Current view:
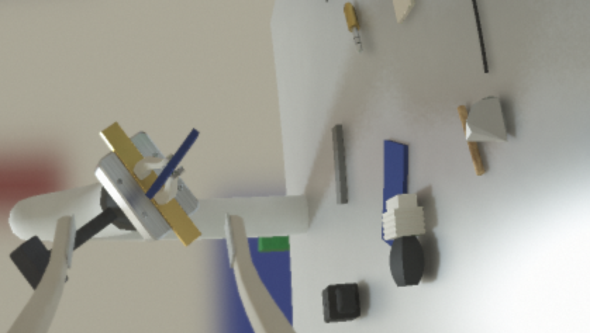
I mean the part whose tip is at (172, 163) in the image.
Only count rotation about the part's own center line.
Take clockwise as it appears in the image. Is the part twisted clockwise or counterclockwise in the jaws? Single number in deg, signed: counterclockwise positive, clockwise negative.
17
